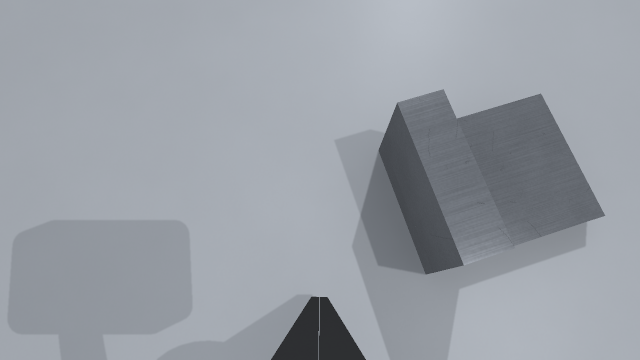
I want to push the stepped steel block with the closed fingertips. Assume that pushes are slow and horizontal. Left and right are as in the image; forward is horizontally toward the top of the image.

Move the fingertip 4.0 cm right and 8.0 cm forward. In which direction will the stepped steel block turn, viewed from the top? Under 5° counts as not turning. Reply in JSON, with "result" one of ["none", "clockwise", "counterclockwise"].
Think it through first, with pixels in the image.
The push goes from [319, 308] to [410, 114].
In the image, it goes mostly up.
The center of mass is at [467, 182]. Projected to the push's height, it's at [462, 186].
The push's line passes left of the center of mass.
Pushing up, left of the center of mass, turns it clockwise.
Answer: {"result": "clockwise"}
